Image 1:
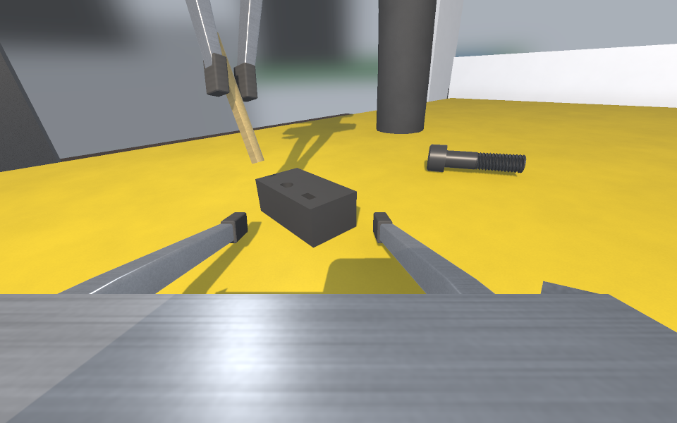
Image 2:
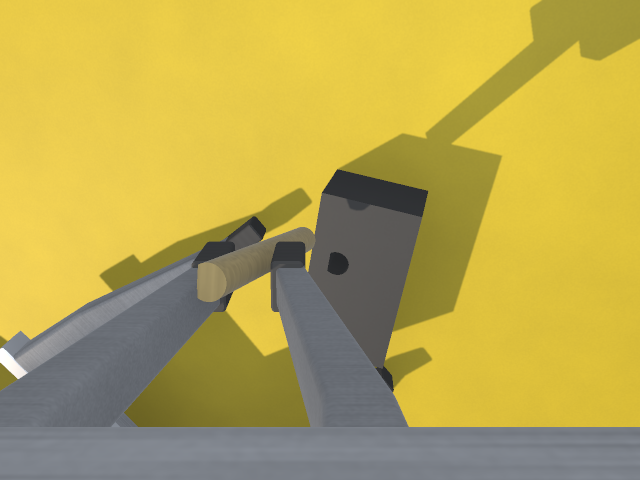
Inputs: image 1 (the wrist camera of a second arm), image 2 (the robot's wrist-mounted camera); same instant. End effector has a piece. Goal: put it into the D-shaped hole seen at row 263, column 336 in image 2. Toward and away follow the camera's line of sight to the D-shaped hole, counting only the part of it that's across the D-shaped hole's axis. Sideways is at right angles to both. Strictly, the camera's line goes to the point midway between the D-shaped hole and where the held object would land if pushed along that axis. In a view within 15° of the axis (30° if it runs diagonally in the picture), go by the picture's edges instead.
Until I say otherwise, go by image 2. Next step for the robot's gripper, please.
Tilt the piece's rear end 8° to the right and 16° further from the camera, pivoting on its tip. Turn it 9° clockwise, as seen from its rear end. Move the piece 13 mm to the right and 10 mm further from the camera. Then guide it straight in.
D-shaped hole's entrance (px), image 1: (286, 185)
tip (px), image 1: (257, 162)
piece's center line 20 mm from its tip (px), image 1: (246, 129)
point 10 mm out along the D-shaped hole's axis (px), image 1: (284, 169)
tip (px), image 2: (302, 239)
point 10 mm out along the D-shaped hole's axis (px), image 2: (329, 277)
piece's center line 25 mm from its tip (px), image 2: (278, 250)
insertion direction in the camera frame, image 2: [0.24, -0.42, 0.87]
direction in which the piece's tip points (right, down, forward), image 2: [0.24, -0.12, 0.96]
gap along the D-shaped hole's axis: 14 mm
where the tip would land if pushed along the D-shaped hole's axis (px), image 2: (313, 221)
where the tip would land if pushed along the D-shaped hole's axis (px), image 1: (261, 183)
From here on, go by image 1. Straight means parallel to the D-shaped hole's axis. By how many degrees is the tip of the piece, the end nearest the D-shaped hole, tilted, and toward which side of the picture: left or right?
11° to the right
